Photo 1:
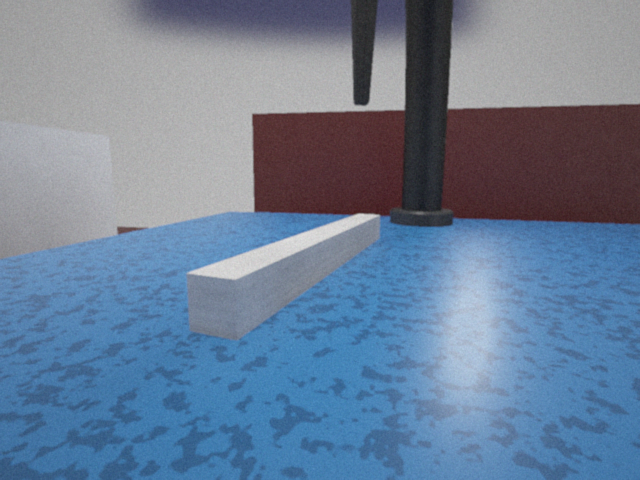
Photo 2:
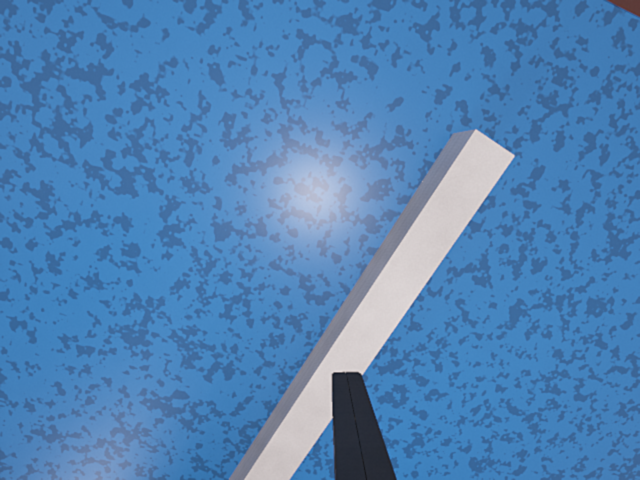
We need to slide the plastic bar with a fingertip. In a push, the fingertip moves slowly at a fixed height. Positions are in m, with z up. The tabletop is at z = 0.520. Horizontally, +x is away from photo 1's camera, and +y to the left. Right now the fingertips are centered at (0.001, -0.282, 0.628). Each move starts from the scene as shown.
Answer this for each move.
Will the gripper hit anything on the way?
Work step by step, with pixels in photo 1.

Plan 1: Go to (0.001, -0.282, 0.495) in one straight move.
Path of the gripper's tip: (361, 105) to (355, 319)
Height above the table: 0.108 m to -0.025 m
After 0.109 m, a finger hits the table at (355, 281).
Answer: Yes.

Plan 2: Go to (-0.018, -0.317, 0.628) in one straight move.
Path of the gripper's tip: (361, 105) to (430, 98)
Height above the table: 0.108 m to 0.108 m
Nothing is in the way.
Answer: No.

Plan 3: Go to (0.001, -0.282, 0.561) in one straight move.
Path of the gripper's tip: (361, 105) to (358, 218)
Height above the table: 0.108 m to 0.041 m
Nothing is in the way.
Answer: No.
